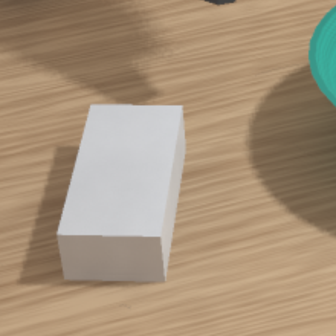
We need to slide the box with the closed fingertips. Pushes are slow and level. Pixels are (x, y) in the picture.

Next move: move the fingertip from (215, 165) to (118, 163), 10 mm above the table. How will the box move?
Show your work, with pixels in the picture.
In the picture, it goes mostly left.
The center of mass is at (126, 188). Projected to the push's height, it's at (126, 195).
The push's line passes above the center of mass.
Pushing left, above the center of mass, turns it counterclockwise.
Answer: It slides, and turns counterclockwise by about 40° (seen from above).
